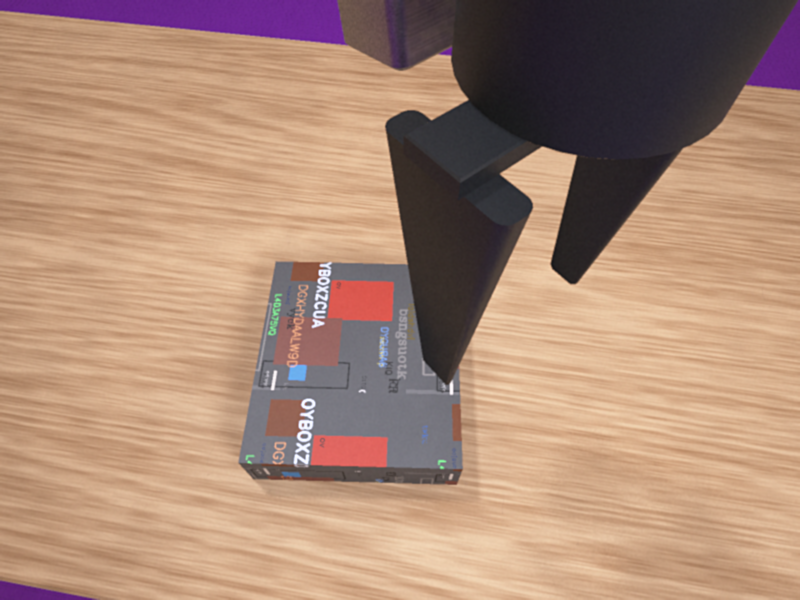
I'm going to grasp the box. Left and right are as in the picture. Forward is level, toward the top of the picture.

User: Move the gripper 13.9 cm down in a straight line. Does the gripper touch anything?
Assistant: Yes
